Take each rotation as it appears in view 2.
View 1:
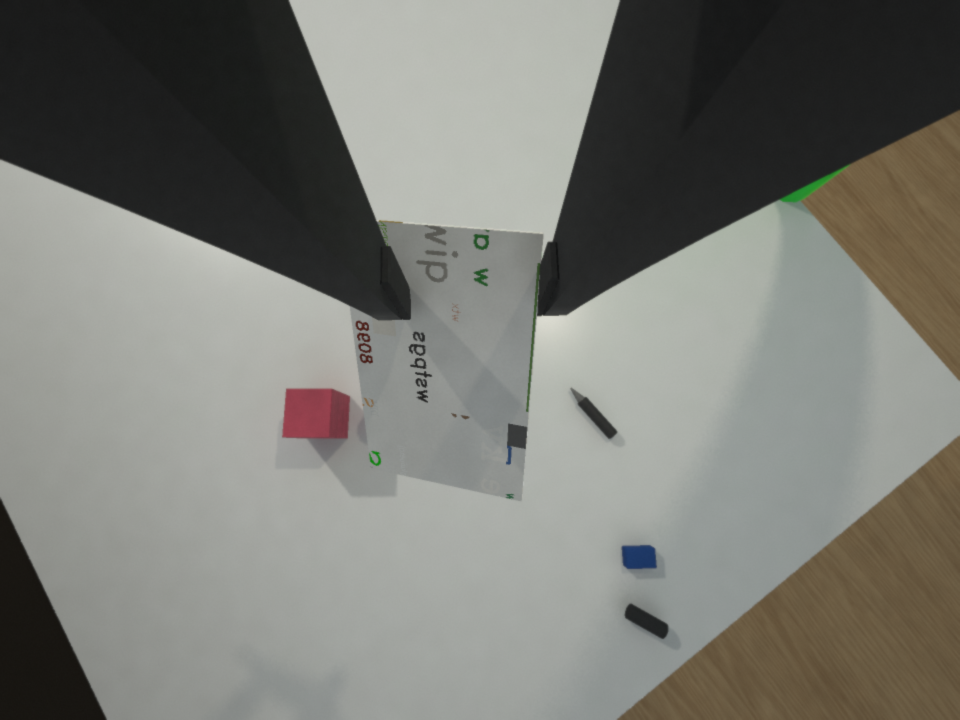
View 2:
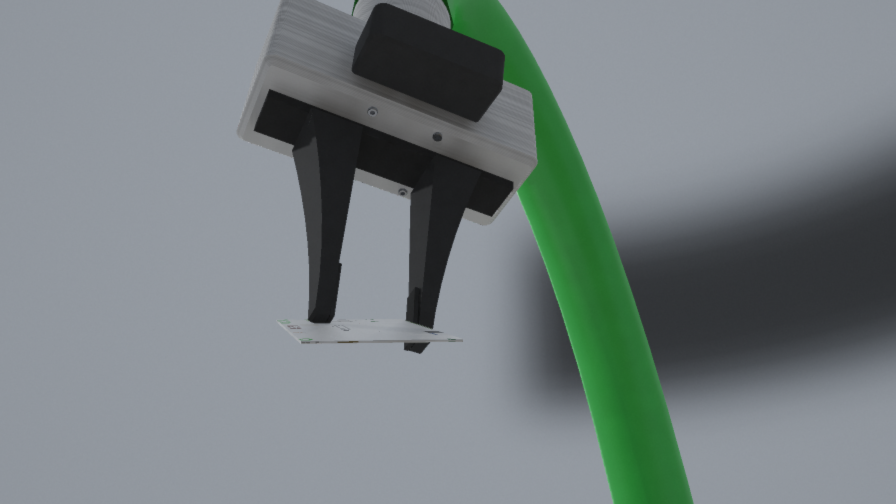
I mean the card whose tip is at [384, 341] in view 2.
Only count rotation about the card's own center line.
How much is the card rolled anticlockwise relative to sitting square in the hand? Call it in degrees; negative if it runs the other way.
17
